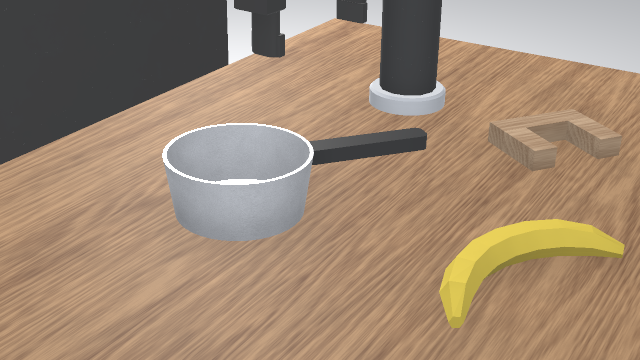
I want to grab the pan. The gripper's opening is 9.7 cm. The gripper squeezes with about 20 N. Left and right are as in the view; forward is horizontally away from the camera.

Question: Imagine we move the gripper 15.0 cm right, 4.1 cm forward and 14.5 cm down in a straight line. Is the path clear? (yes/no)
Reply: yes
